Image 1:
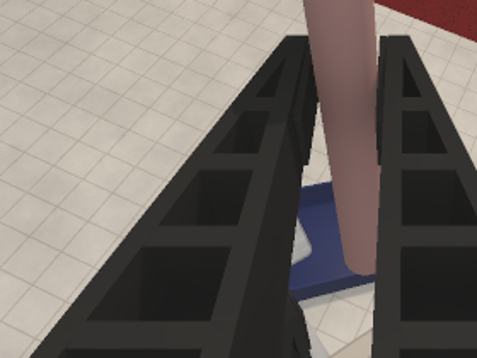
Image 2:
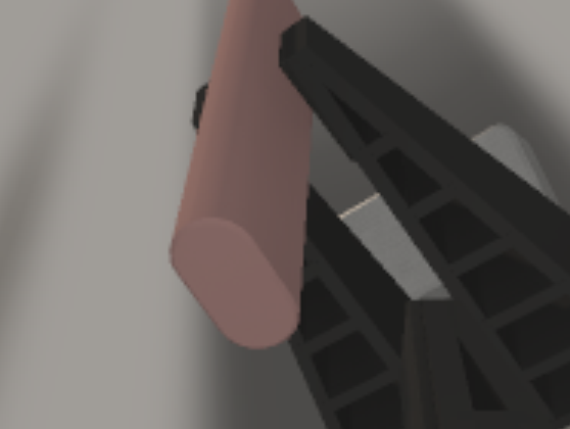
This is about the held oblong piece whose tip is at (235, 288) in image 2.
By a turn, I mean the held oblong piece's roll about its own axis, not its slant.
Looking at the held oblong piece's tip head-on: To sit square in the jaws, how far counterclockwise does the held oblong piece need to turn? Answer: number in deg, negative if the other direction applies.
6

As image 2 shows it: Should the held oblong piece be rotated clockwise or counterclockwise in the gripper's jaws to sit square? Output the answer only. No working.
counterclockwise

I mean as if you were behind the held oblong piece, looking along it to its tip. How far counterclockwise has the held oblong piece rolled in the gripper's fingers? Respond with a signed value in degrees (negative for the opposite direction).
6

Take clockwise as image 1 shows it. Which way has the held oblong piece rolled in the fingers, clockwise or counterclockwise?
counterclockwise
